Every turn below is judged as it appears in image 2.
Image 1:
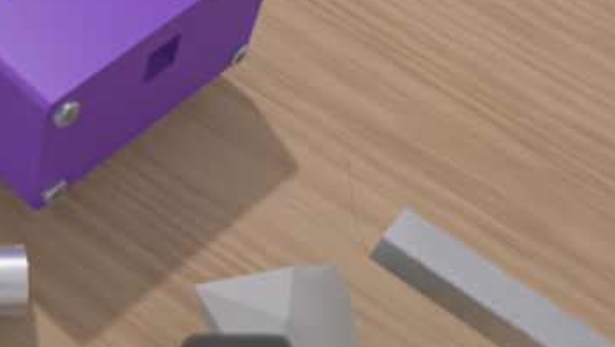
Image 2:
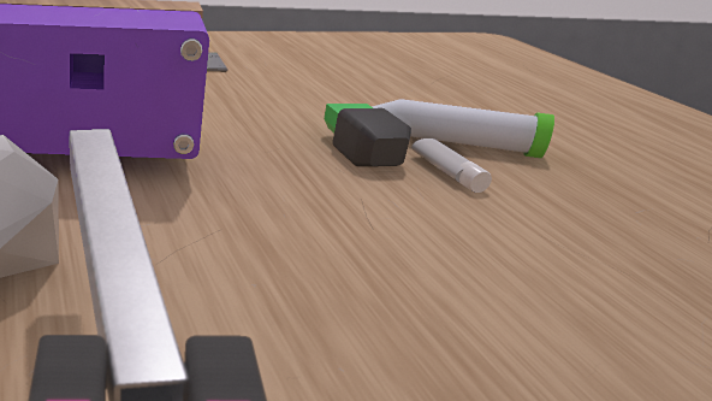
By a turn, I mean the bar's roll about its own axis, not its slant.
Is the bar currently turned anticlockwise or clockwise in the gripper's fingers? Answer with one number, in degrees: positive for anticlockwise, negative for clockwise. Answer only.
0
